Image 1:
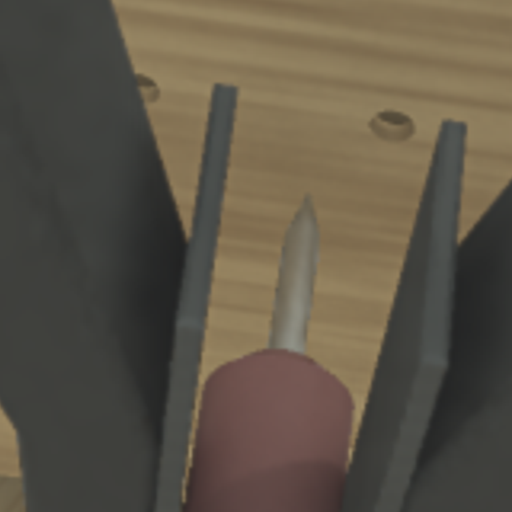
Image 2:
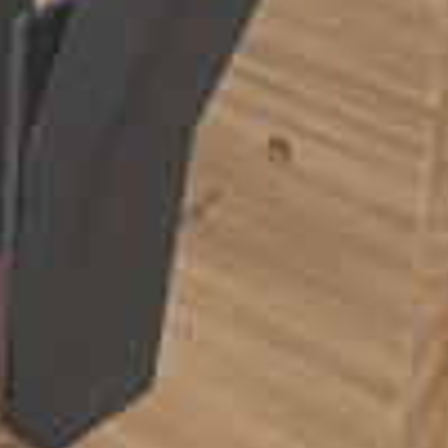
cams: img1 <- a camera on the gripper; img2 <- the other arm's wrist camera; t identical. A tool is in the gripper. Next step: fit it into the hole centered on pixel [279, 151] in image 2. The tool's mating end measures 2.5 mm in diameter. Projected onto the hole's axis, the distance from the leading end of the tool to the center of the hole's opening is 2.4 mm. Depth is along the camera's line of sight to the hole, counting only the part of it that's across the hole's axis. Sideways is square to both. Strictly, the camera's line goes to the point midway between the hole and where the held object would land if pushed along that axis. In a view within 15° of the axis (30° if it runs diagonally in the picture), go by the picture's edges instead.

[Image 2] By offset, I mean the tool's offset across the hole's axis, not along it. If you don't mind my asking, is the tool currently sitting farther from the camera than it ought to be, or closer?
farther
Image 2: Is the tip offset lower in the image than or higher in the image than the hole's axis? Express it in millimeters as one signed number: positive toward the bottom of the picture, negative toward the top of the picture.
0.5
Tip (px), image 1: (308, 195)
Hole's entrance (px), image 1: (392, 126)
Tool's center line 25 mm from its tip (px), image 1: (262, 509)
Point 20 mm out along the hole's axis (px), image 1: (352, 371)
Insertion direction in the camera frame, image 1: [0.14, -0.86, 0.48]
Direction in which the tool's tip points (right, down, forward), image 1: [0.12, -0.88, 0.47]
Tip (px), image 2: (220, 188)
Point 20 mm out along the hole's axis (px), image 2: (135, 226)
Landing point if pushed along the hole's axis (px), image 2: (236, 180)
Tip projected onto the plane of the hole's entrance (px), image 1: (313, 168)
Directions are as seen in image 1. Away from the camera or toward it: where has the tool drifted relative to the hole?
Away from it
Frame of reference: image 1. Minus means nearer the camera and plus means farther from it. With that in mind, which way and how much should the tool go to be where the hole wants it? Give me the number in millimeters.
-5.4 mm
